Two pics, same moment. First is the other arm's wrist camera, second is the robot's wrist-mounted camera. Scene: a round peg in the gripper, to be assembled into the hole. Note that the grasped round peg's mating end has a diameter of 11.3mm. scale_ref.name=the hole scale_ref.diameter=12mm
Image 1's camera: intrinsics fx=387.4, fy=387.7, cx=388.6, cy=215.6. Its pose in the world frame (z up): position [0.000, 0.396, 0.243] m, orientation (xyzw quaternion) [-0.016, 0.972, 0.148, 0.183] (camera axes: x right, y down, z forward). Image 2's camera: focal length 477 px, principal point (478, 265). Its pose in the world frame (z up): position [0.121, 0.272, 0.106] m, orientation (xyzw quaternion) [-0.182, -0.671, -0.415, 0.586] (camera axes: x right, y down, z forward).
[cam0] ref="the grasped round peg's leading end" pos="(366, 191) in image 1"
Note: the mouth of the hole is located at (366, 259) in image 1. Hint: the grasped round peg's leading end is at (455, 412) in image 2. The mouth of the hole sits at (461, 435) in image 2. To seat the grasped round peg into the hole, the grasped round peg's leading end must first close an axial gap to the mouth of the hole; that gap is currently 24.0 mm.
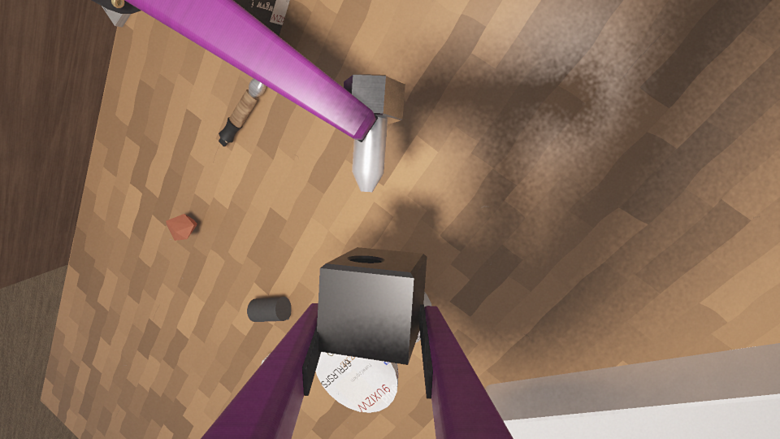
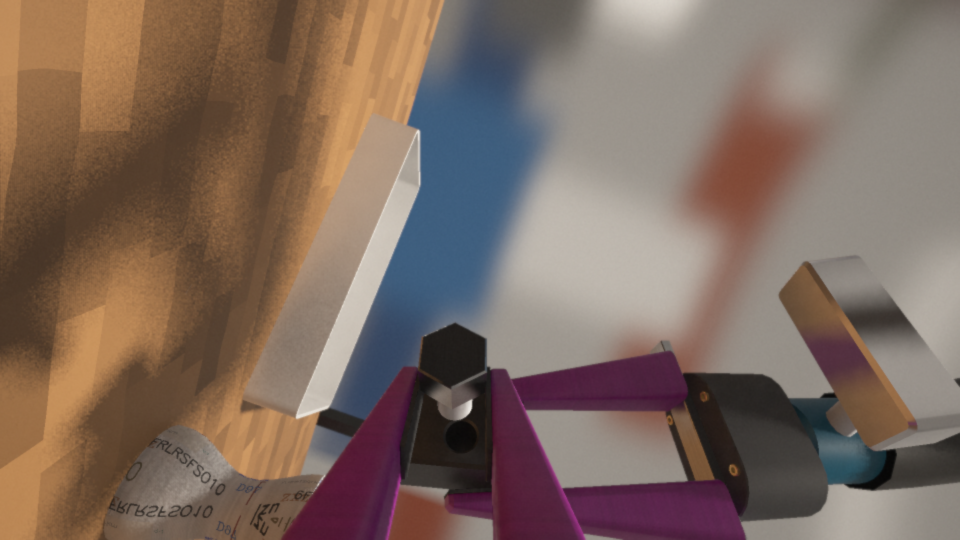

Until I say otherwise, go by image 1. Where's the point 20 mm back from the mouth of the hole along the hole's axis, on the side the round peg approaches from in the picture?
(369, 203)
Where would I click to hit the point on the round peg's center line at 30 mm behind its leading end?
(372, 105)
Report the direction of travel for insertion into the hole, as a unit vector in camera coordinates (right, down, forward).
[-0.06, 0.99, 0.08]
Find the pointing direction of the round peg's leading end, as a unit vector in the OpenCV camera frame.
[-0.08, 0.99, 0.09]
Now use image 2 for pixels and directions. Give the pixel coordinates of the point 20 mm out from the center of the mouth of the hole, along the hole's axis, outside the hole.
(460, 413)
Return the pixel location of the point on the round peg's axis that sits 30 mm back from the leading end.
(453, 368)
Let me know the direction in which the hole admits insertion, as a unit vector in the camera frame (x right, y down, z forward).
[-0.02, 0.65, 0.76]
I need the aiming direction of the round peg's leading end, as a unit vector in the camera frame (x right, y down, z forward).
[-0.02, 0.66, 0.75]
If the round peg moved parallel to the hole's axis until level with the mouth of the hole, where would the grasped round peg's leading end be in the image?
(456, 439)
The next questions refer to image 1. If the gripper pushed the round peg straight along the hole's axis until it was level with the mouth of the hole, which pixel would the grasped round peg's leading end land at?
(362, 258)
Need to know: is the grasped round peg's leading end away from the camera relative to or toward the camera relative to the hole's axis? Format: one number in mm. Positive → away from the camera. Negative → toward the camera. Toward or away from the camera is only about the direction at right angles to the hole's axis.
2.0
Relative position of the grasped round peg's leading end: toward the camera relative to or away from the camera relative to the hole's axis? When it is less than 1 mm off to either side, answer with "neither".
Away
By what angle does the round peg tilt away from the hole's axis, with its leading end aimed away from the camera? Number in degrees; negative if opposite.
0
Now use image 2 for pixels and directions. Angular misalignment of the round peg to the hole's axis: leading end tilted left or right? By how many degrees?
0 degrees
